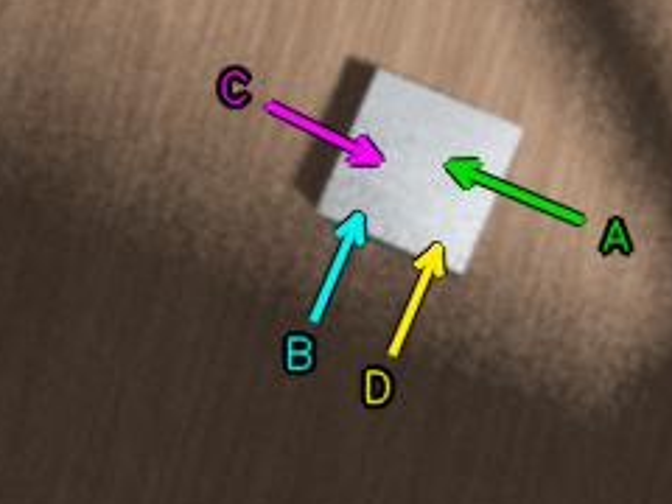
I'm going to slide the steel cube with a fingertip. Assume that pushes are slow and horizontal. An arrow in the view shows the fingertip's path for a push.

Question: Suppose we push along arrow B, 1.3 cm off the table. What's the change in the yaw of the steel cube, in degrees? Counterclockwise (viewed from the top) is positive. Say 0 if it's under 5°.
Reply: -9
